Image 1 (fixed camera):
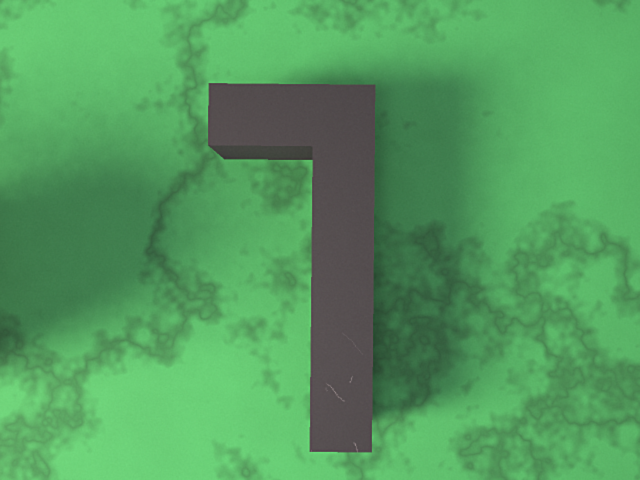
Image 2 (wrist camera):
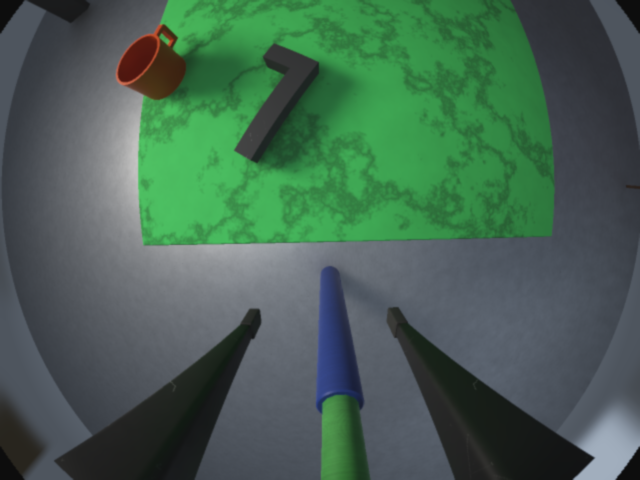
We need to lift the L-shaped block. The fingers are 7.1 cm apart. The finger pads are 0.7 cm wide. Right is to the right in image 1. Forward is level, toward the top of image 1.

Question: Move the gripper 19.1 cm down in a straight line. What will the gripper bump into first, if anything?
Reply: Nothing
